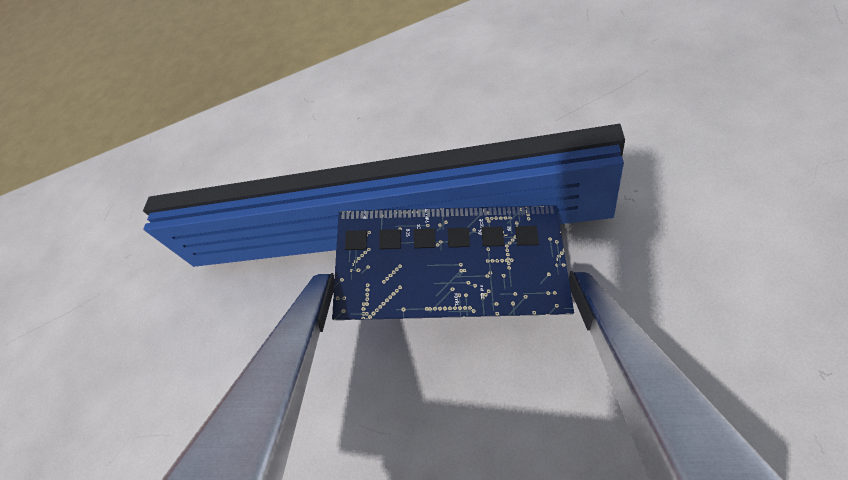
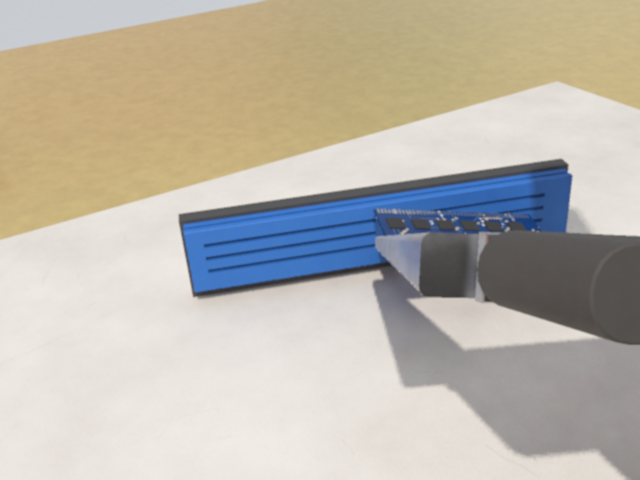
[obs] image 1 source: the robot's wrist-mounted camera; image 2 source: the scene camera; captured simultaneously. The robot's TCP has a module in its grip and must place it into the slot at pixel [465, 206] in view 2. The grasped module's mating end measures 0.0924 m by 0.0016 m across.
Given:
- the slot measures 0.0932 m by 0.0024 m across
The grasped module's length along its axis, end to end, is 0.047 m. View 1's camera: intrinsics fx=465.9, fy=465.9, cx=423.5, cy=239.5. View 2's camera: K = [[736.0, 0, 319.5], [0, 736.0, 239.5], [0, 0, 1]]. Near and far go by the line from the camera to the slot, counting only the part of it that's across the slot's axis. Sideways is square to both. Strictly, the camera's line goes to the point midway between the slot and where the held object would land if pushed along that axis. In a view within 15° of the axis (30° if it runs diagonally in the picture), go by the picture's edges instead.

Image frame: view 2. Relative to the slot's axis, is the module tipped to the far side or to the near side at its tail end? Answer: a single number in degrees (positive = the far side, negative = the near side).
6
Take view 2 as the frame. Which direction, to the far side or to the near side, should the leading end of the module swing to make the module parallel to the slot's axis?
Far side
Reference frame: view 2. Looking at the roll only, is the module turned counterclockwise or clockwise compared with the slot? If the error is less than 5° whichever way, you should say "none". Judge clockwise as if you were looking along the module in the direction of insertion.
Clockwise
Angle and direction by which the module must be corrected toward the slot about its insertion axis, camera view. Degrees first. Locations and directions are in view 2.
13° counterclockwise
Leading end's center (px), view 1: x=447, y=208
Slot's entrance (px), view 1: x=465, y=199
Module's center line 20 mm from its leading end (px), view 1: x=449, y=252
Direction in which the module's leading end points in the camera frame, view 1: [-0.02, -0.91, 0.42]
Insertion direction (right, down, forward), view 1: [0.01, -0.85, 0.53]
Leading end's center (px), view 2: x=453, y=212
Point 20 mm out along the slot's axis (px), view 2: x=478, y=224
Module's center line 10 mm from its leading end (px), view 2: x=459, y=223
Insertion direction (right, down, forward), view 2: [-0.18, -0.49, 0.85]
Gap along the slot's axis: 3 mm
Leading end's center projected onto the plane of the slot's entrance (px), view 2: x=451, y=209
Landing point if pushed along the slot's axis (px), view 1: x=447, y=202
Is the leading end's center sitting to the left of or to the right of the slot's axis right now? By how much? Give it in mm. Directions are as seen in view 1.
8 mm left
